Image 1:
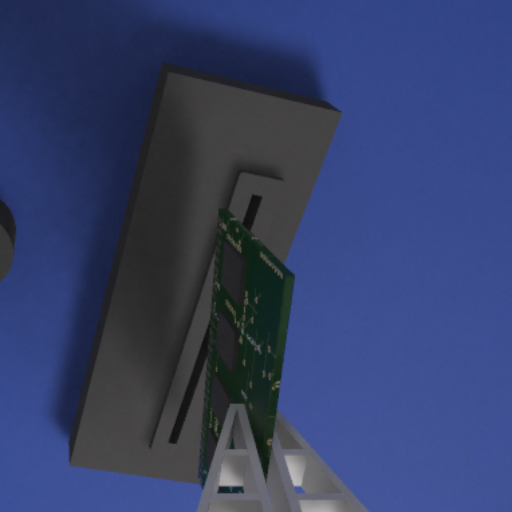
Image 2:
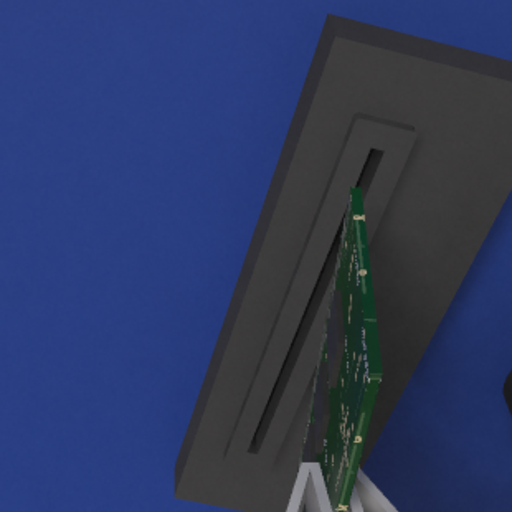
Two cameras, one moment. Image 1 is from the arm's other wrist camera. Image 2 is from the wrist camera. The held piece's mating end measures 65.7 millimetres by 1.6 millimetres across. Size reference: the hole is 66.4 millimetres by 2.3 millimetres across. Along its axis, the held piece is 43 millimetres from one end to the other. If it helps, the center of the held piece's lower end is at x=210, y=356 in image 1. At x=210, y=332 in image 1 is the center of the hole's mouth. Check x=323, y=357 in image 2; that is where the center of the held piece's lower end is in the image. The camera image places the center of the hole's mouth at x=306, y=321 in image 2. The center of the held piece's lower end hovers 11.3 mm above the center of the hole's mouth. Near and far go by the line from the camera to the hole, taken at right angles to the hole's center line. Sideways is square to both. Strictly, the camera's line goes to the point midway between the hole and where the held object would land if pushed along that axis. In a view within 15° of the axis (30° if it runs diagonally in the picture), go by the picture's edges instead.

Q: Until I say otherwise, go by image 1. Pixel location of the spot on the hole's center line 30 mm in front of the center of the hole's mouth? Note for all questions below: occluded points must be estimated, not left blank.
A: x=235, y=400
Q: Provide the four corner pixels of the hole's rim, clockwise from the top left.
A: x=251, y=196, x=261, y=198, x=177, y=442, x=168, y=441
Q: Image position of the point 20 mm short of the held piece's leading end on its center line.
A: x=233, y=396
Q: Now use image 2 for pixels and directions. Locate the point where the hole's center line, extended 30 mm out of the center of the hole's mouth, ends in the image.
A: x=322, y=424
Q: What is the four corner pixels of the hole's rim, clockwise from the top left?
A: x=369, y=151, x=383, y=154, x=258, y=452, x=247, y=450
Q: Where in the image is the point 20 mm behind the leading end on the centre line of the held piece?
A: x=327, y=437
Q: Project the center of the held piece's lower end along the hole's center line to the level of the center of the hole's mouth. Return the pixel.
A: x=317, y=322
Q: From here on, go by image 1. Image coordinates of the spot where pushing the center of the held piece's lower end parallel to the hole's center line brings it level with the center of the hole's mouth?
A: x=202, y=332
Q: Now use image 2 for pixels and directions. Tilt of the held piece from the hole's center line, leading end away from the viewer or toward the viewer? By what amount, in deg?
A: Toward, 4°
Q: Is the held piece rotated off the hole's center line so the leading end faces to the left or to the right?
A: Right
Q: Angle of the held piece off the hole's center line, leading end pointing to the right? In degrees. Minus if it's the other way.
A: 4
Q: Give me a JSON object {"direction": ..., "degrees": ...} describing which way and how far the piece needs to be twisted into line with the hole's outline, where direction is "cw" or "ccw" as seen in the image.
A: {"direction": "cw", "degrees": 12}
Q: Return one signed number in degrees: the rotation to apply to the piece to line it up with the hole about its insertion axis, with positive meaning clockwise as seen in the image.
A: 12
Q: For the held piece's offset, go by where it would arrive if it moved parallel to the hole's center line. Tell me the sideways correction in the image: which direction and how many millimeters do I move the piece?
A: Left, 1.9 mm
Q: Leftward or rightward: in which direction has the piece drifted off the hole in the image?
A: Rightward
